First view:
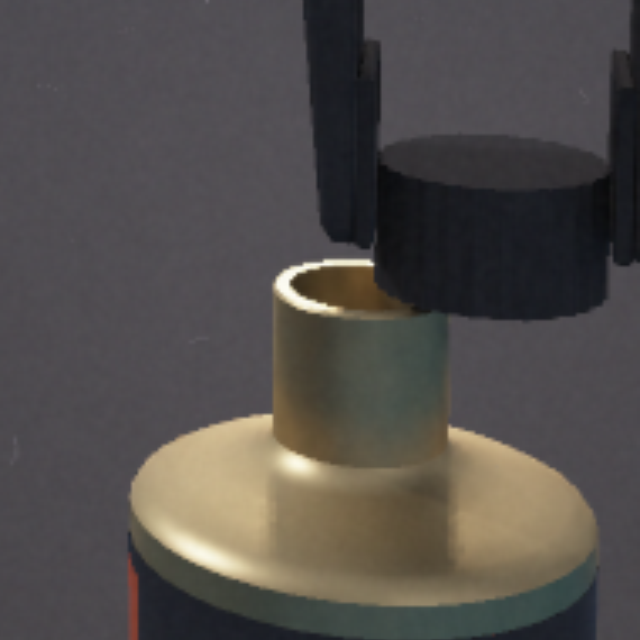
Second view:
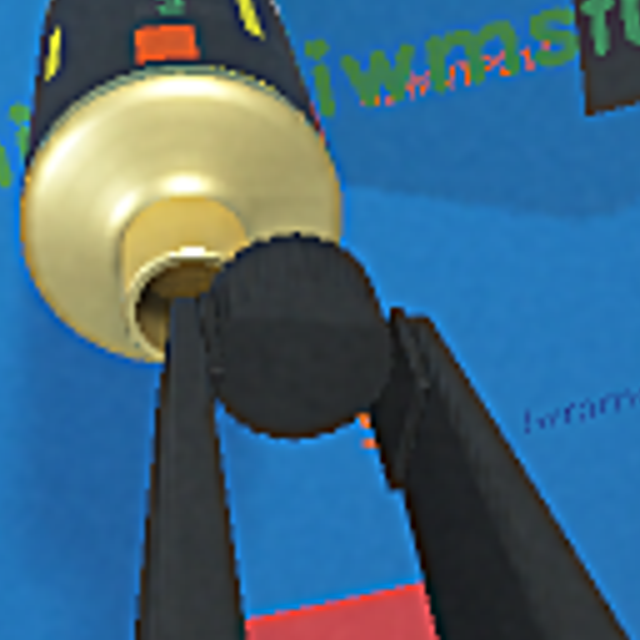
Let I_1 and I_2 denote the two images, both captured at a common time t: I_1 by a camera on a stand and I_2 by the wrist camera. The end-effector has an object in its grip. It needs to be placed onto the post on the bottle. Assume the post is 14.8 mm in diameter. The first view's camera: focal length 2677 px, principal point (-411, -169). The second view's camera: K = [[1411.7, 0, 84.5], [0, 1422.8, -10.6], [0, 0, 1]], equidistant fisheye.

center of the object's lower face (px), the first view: (489, 286)
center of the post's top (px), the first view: (361, 287)
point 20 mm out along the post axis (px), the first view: (364, 62)
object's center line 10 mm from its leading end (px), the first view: (491, 172)
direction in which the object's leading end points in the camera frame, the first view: [0.02, 0.99, 0.13]
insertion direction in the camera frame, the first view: [0.03, 0.99, 0.16]
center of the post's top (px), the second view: (191, 311)
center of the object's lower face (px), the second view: (289, 311)
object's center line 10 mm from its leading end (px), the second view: (300, 358)
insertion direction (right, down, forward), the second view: [0.01, -0.30, 0.95]
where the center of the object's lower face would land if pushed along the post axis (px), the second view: (288, 309)
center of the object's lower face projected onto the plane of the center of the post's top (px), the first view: (489, 291)

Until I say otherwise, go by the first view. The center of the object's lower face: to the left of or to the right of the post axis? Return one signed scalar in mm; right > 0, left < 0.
11

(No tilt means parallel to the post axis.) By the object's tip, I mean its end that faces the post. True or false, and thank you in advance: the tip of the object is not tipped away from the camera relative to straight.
True

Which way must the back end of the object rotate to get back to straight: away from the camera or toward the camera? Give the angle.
Toward the camera, 2°
